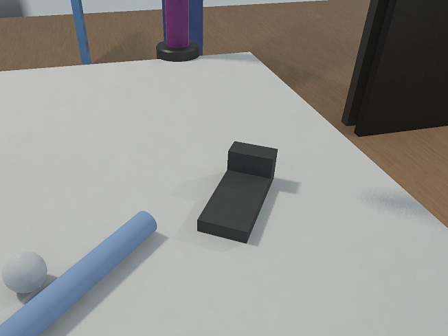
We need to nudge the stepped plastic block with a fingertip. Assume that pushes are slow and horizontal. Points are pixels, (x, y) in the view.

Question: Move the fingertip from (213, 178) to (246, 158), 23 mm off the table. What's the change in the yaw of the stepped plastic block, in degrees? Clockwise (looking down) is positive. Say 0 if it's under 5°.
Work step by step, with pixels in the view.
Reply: In the view, it goes mostly right.
The center of mass is at (242, 187). Projected to the push's height, it's at (243, 179).
The push's line passes above the center of mass.
Pushing right, above the center of mass, turns it clockwise.
Answer: 27
